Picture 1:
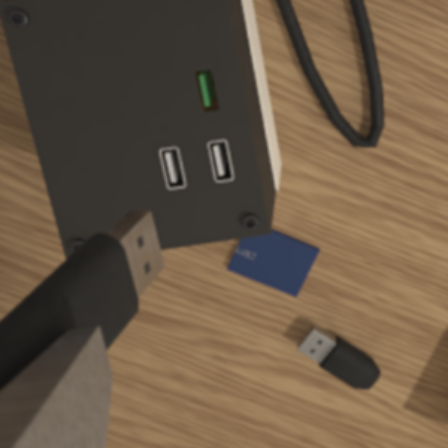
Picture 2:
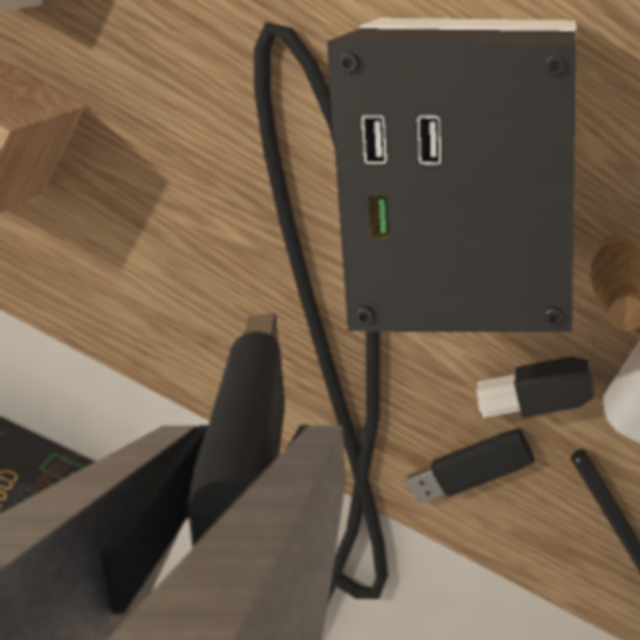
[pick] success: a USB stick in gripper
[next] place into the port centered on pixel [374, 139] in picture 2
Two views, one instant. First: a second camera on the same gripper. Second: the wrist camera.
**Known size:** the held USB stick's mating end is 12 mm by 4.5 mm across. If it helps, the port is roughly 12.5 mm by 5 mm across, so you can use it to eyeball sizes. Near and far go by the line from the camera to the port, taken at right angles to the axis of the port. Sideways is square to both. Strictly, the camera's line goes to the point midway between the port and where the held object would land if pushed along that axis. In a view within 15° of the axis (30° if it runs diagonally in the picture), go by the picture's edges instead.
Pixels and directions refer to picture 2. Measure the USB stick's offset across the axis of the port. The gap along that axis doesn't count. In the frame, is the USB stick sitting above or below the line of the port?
Below

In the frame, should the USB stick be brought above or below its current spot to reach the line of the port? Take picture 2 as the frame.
Above

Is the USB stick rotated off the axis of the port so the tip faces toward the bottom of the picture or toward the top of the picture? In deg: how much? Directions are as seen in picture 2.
down, 2°

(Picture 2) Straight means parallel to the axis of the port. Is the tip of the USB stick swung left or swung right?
It's swung left.

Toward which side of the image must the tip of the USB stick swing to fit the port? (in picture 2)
Right
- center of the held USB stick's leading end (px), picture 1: (147, 238)
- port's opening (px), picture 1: (221, 161)
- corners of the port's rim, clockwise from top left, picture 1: (209, 143), (225, 140), (232, 178), (216, 181)
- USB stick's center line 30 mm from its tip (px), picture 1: (51, 343)
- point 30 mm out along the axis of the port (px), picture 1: (206, 201)
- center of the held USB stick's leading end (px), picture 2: (265, 345)
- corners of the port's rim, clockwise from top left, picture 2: (363, 117), (382, 117), (384, 161), (366, 161)
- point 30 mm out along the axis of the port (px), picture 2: (343, 170)
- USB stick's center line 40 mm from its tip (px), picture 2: (236, 487)
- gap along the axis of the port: 83.2 mm
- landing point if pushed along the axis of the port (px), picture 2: (378, 196)
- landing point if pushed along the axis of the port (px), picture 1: (210, 111)

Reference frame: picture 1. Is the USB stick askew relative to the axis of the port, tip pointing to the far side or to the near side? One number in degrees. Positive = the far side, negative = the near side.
-11

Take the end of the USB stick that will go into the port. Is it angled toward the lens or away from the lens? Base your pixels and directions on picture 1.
Toward the lens
